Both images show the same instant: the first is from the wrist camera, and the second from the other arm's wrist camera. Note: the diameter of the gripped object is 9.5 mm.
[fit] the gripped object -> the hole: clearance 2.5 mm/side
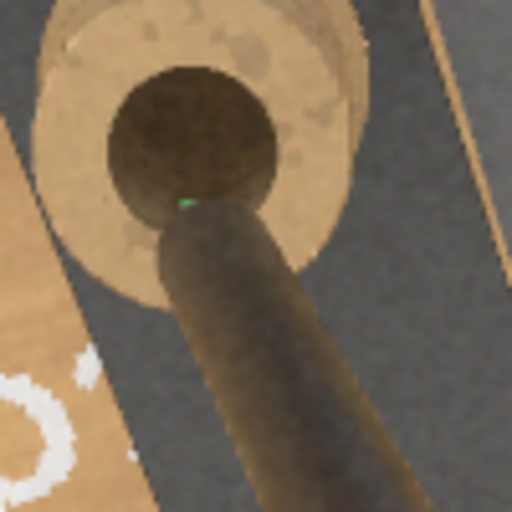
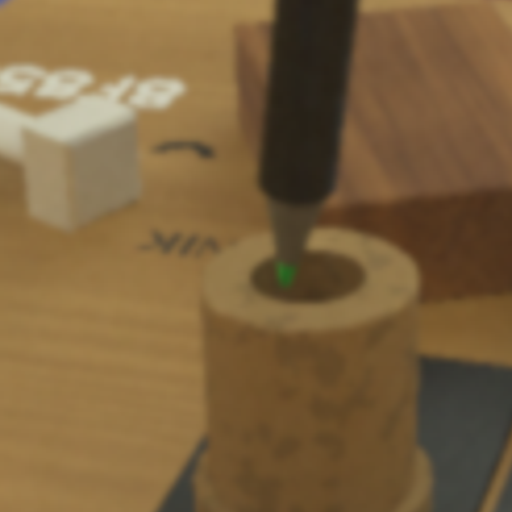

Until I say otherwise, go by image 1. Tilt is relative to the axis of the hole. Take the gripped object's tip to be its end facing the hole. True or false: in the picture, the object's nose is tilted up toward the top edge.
True
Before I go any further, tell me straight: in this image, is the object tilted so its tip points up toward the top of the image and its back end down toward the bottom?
Yes
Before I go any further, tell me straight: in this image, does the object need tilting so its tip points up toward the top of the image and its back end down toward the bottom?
No
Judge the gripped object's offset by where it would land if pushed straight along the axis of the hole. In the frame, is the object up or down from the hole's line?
It's down from the line in the frame.
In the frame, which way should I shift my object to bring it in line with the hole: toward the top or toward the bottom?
top
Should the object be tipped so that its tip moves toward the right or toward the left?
Its tip should move toward the right.
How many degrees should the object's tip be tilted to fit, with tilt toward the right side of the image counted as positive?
10°
